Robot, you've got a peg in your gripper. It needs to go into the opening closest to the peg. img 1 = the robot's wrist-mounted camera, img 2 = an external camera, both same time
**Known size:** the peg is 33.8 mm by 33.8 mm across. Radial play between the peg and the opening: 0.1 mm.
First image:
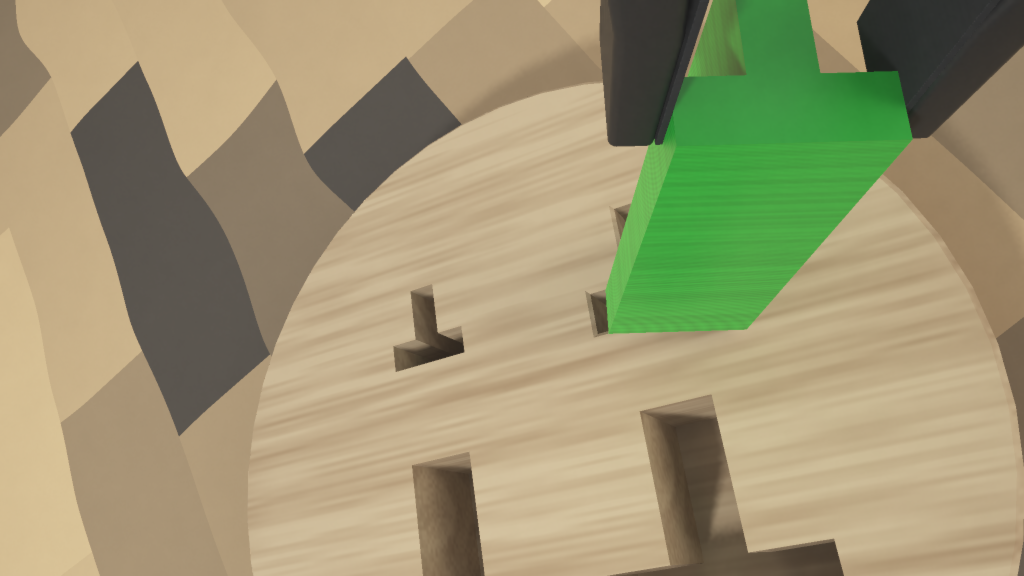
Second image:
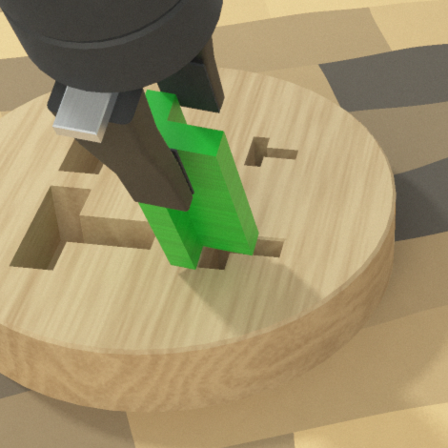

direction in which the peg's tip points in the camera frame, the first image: [0.00, 0.34, 0.94]
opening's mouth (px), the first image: (643, 257)
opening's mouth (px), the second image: (244, 244)
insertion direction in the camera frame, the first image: [0.44, 0.26, 0.86]
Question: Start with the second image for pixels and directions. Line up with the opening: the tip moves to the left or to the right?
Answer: right
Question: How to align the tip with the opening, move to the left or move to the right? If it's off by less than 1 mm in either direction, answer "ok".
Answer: right
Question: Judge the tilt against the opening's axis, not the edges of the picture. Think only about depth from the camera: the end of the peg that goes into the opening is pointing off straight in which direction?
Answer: Away from the camera
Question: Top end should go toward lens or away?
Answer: away
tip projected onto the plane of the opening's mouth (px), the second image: (220, 255)
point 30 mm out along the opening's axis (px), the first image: (605, 220)
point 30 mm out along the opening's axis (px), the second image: (240, 191)
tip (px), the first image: (671, 267)
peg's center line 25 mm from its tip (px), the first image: (690, 226)
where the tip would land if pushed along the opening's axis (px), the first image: (682, 278)
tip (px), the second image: (218, 237)
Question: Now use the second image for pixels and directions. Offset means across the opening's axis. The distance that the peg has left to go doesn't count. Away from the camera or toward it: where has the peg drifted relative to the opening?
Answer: Toward it
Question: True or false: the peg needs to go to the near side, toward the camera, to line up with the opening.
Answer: False
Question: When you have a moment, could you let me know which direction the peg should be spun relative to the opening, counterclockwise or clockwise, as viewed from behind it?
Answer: Counterclockwise
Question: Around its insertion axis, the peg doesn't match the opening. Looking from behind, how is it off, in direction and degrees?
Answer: Clockwise by 7°
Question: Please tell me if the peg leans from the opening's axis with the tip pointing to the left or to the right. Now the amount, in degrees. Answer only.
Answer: 7 degrees right
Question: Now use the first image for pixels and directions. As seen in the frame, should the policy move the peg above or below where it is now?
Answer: Above
